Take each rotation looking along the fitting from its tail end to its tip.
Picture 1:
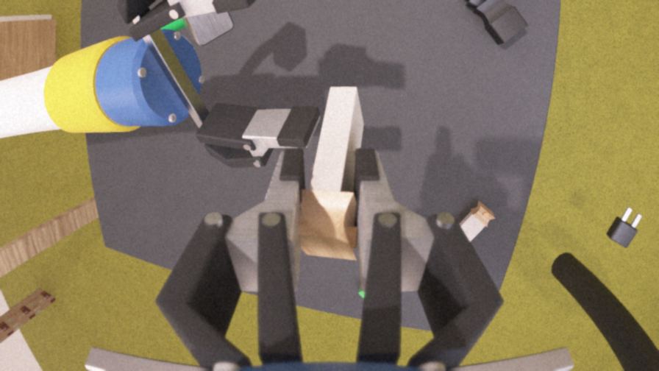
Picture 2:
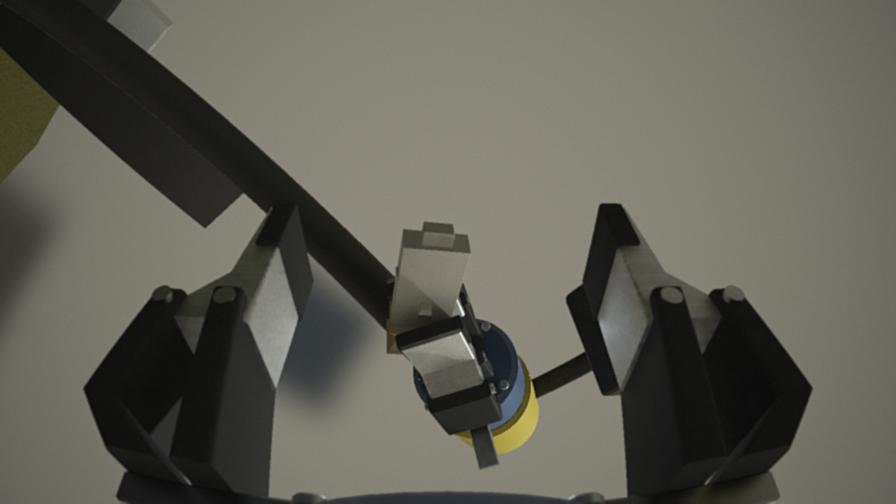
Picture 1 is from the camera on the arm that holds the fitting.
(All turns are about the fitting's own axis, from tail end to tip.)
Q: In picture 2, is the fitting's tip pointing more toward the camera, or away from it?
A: toward
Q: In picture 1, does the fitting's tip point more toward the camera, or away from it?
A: away
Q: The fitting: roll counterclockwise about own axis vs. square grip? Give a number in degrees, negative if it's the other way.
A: 11
